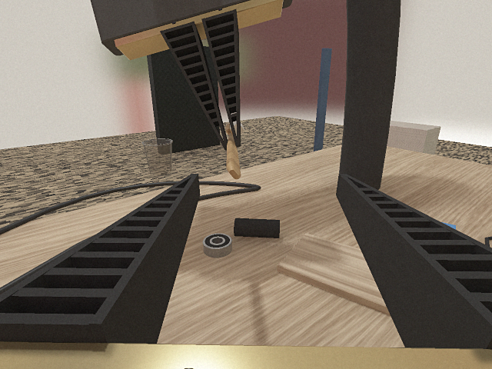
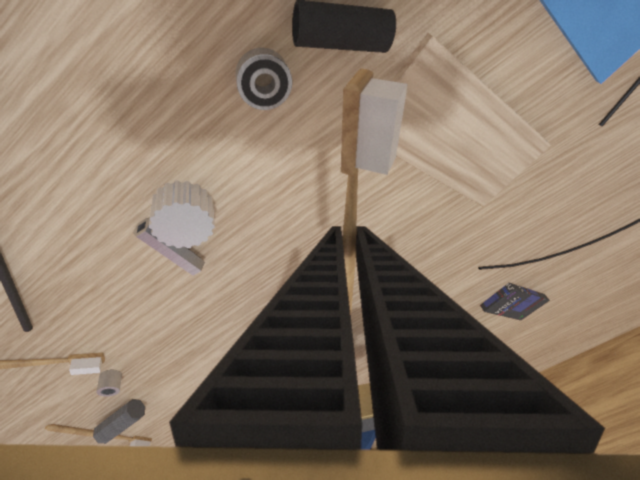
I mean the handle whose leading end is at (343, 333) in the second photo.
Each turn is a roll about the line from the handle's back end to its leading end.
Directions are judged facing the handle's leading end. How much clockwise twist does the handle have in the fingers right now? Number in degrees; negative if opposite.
-22

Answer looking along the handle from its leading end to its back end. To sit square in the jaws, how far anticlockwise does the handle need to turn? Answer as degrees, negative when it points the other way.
-22

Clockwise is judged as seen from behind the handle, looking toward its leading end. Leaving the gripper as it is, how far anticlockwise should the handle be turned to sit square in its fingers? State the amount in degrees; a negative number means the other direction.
22

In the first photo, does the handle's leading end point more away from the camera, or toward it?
toward
